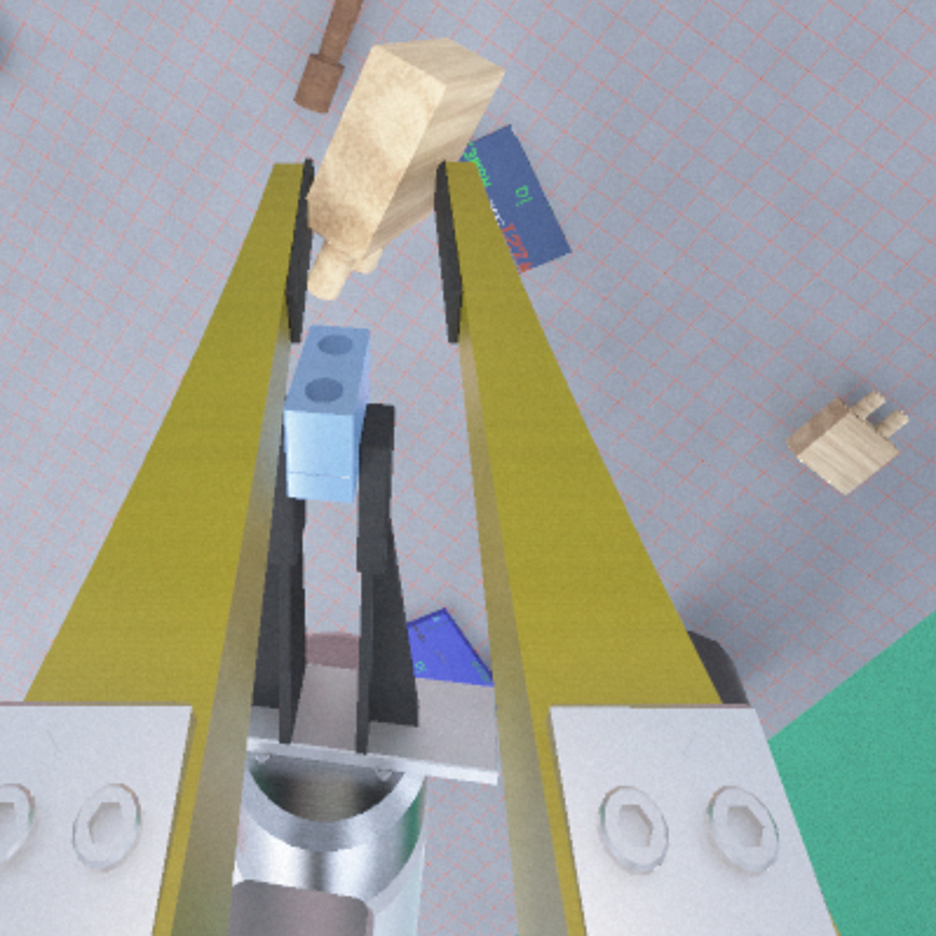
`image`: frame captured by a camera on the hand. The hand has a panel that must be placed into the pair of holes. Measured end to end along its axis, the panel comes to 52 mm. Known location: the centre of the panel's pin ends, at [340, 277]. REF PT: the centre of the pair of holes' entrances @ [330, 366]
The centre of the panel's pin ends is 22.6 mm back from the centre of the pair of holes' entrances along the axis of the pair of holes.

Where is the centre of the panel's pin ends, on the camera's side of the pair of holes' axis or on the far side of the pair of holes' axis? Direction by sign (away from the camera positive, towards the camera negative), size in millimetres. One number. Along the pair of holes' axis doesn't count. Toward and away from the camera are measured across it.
0.4

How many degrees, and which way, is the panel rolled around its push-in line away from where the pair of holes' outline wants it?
22° clockwise.

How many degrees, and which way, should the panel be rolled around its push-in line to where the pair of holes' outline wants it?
22° counterclockwise.

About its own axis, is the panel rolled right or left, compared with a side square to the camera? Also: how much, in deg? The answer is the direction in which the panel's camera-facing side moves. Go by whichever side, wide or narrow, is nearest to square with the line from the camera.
left, 17 degrees

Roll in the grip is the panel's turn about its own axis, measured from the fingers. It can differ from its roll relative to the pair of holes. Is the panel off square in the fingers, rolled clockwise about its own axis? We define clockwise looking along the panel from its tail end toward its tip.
yes

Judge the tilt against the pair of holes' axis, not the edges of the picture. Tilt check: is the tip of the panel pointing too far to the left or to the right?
left

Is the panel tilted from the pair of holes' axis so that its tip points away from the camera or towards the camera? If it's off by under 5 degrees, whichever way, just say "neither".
neither

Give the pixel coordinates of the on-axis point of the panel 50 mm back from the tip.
[442, 65]

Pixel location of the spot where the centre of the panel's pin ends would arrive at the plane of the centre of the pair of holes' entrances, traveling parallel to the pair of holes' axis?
[340, 364]
